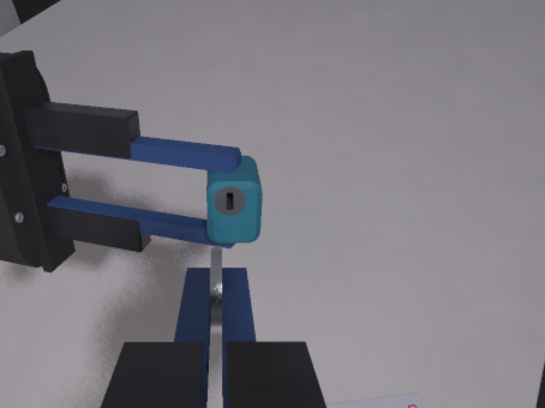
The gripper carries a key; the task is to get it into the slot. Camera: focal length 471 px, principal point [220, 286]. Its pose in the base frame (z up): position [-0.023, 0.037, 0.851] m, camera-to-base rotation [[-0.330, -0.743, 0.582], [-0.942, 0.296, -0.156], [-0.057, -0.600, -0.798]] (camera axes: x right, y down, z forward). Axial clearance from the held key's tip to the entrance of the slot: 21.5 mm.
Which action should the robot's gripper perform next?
Swing the key's back end 13° to the far side, pivoting on its tip. Move the key 5.8 mm right and 9.3 mm to the near side. Then slide it straight in.
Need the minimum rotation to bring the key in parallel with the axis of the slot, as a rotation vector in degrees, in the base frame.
[-4, -12, 0]
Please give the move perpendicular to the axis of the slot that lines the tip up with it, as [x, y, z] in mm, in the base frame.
[0.8, -6.5, 8.8]
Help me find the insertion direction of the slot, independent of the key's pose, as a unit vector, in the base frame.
[0.91, -0.28, -0.29]
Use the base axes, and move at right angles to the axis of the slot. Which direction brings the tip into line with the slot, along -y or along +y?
-y
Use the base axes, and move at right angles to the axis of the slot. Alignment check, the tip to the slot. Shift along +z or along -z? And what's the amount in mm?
+z, 8.8 mm
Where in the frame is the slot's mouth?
[229, 201]
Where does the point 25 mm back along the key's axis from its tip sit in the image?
[217, 271]
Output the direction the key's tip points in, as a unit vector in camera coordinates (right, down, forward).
[0.00, -0.39, 0.92]
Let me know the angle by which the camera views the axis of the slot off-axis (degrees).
26°
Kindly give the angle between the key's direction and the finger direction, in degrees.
1°
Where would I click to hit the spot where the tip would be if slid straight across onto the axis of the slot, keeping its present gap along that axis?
[231, 226]
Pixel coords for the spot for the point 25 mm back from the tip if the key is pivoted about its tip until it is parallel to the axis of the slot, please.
[218, 285]
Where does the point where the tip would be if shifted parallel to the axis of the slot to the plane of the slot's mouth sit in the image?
[216, 222]
